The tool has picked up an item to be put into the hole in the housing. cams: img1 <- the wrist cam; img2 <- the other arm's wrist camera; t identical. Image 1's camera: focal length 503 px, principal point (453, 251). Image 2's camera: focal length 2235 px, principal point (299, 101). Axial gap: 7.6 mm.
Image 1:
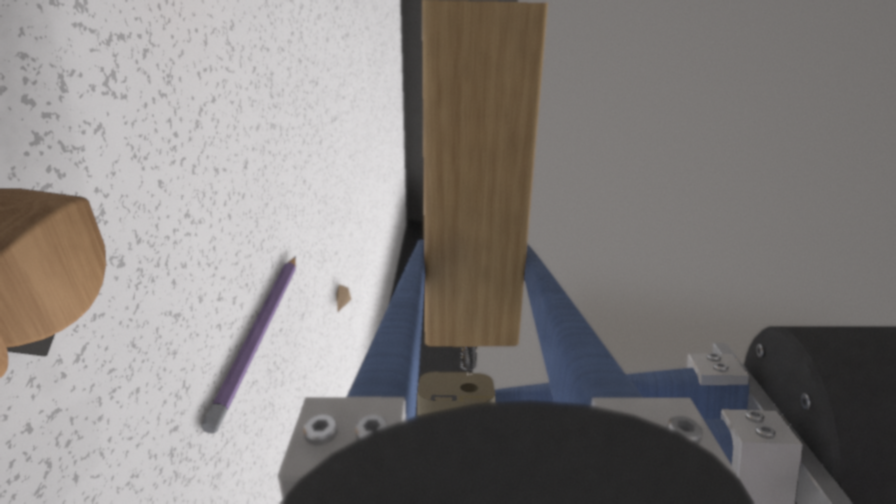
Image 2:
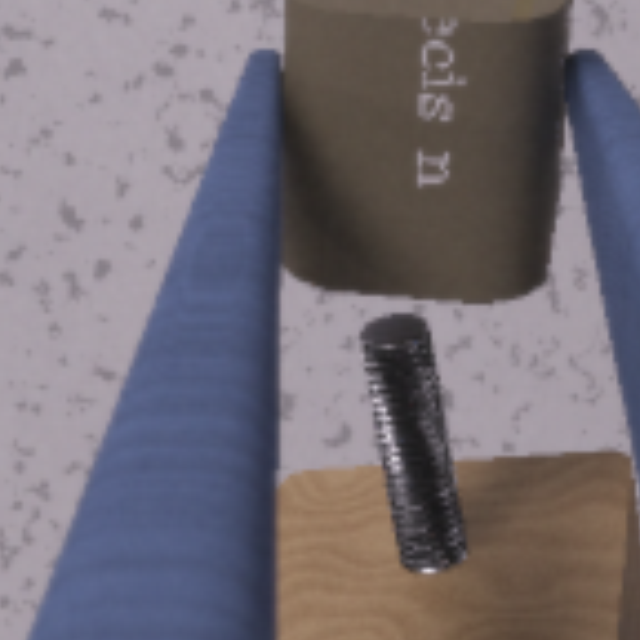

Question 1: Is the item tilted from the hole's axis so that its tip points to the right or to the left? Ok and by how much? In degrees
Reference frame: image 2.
left, 11°
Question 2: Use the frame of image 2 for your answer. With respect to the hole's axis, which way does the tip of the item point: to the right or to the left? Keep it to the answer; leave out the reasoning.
left
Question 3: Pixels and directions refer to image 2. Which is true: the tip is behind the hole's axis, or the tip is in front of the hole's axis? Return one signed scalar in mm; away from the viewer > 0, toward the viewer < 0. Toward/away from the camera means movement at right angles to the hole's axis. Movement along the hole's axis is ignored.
1
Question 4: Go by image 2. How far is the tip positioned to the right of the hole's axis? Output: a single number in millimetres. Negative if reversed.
-3
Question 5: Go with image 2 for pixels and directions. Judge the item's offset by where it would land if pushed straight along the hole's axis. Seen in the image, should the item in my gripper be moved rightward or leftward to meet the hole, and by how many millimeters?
Rightward, 3 mm
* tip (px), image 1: (468, 365)
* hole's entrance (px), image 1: (469, 387)
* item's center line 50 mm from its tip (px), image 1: (473, 247)
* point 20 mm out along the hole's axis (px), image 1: (470, 339)
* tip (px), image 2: (393, 328)
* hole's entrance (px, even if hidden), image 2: (433, 246)
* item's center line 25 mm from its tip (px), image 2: (441, 597)
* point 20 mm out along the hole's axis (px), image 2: (424, 470)
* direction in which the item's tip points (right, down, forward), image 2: [-0.17, -0.93, -0.33]
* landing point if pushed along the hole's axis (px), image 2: (396, 242)
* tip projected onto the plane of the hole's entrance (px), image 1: (468, 383)
